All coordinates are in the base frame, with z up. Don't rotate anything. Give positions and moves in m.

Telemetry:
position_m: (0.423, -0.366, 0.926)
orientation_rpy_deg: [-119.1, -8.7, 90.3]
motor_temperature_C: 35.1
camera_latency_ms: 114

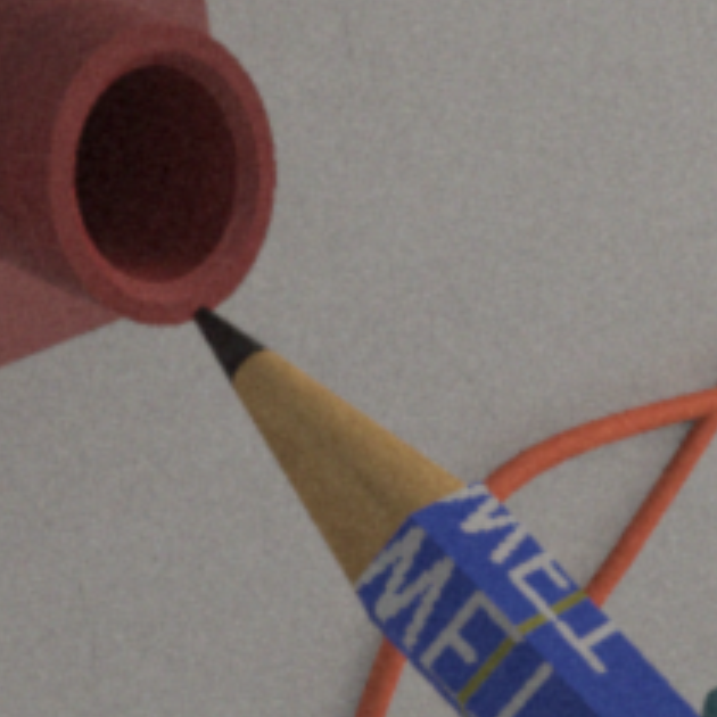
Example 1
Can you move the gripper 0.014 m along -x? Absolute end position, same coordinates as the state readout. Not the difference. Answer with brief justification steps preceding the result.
Now at (0.423, -0.366, 0.926)
Move by (-0.014, 0.000, 0.000)
x: 0.423 - 0.014 = 0.409
y: -0.366 + 0.000 = -0.366
z: 0.926 + 0.000 = 0.926
=> (0.409, -0.366, 0.926)
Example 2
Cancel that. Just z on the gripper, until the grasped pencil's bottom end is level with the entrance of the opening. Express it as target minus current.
(0.000, 0.000, -0.002)
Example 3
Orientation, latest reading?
[-119.1, -8.7, 90.3]
